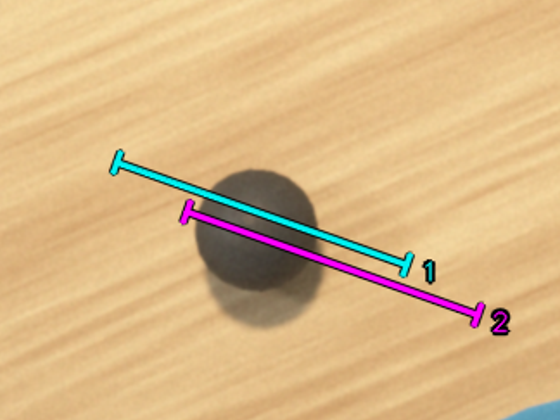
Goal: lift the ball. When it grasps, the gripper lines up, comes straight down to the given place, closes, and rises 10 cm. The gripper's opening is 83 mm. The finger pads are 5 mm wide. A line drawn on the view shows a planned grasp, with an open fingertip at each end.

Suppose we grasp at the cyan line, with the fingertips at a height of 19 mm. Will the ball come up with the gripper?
Yes
